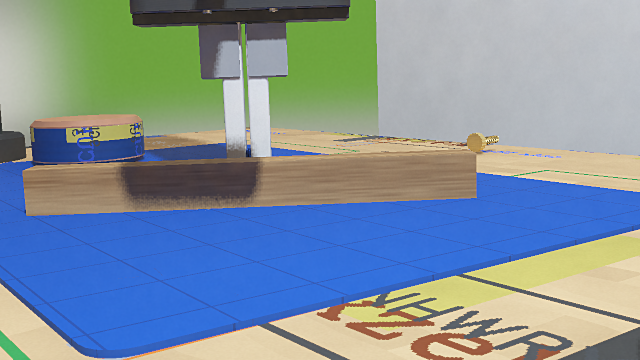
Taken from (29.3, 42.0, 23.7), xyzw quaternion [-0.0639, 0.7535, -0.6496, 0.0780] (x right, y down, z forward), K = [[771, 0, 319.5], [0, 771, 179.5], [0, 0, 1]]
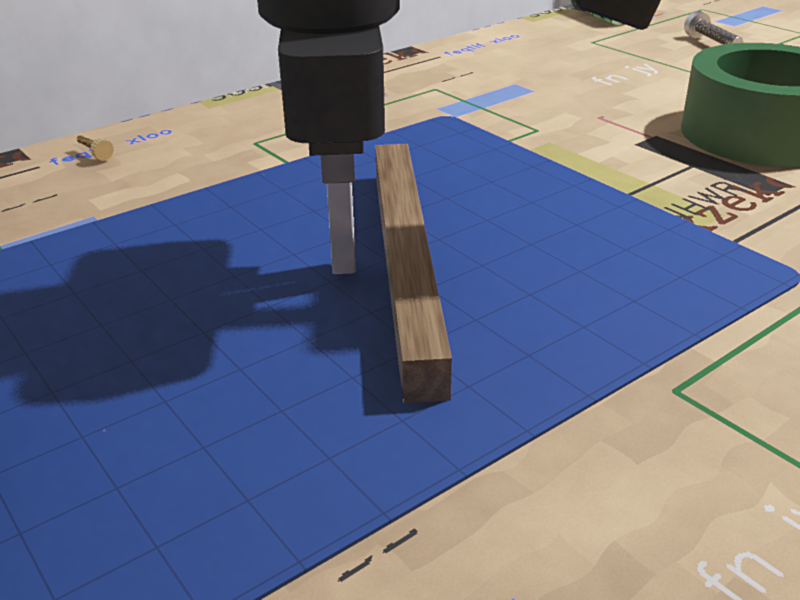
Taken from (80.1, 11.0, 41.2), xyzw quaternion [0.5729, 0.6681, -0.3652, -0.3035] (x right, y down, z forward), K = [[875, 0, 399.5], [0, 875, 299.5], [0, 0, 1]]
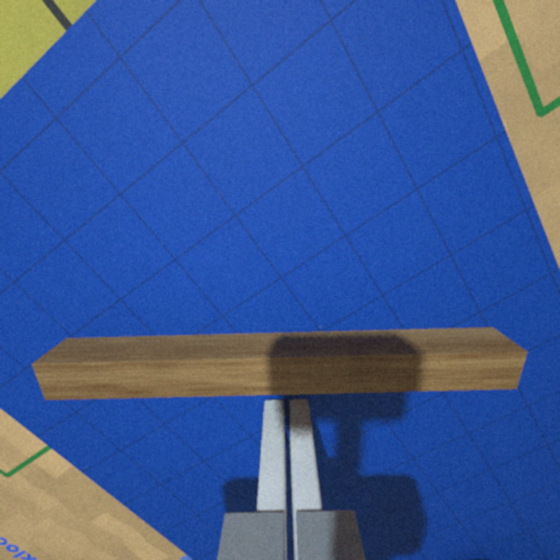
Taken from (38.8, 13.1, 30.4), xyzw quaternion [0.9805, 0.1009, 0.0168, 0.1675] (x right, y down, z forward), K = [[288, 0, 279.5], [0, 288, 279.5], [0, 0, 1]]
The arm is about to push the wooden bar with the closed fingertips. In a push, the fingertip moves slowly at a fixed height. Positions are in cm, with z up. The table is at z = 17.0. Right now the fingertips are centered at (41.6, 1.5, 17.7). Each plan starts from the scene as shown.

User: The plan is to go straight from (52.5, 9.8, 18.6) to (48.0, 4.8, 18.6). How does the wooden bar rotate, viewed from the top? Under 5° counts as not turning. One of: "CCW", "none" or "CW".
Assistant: CW

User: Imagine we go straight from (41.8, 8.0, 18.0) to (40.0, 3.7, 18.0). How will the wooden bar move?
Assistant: It slides along with almost no turn.

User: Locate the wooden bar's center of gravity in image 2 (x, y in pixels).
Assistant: (405, 248)
